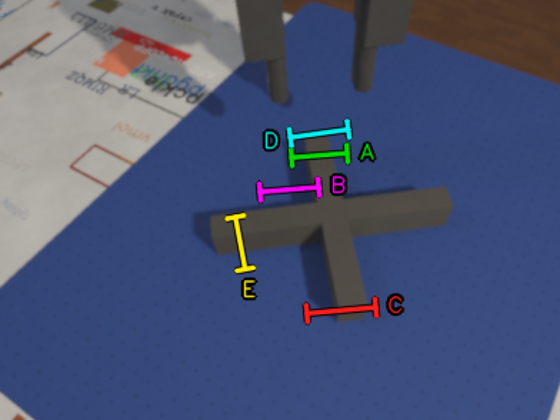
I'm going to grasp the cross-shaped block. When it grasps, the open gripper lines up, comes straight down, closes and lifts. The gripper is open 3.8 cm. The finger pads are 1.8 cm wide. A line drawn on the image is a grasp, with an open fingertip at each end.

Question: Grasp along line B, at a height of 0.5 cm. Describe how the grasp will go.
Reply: A finger hits the cross-shaped block on the way in.
